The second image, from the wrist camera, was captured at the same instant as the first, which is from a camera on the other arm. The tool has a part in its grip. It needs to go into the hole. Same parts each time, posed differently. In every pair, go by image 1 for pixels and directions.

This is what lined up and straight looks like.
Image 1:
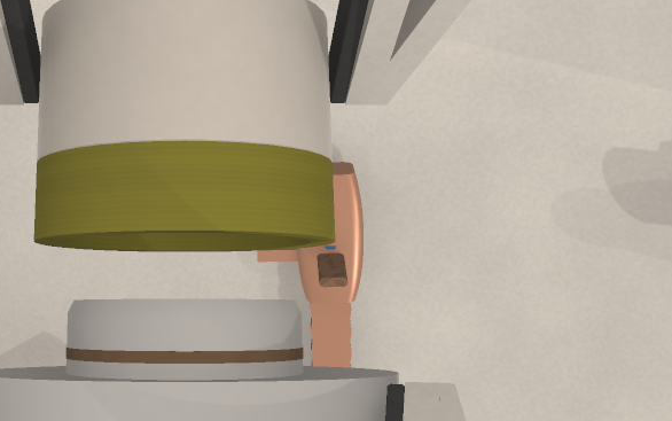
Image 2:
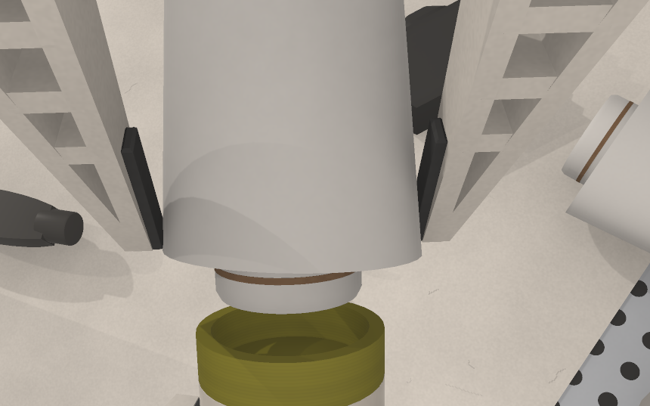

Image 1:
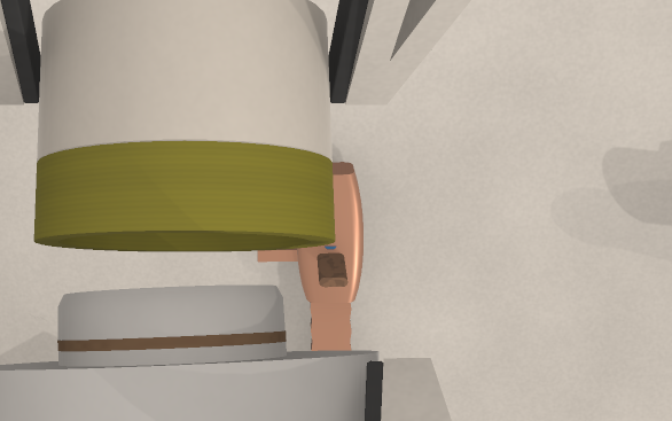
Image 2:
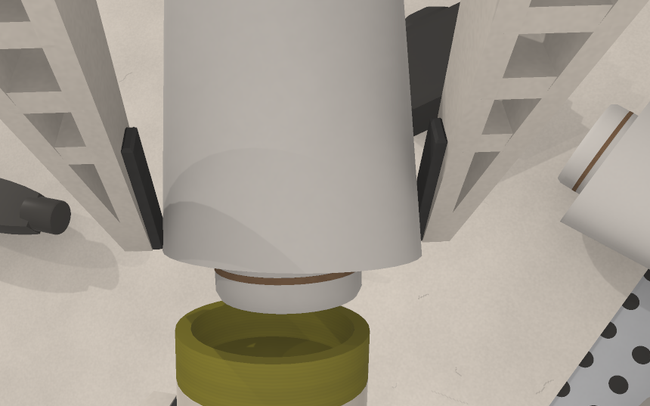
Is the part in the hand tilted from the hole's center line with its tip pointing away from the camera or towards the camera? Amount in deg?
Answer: Away, 0.7°
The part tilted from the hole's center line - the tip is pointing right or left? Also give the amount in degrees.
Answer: Left, 2.3°
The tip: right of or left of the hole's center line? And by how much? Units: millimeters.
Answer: Left, 1 mm
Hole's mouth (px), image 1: (184, 242)
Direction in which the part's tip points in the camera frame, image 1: [-0.04, -0.97, 0.25]
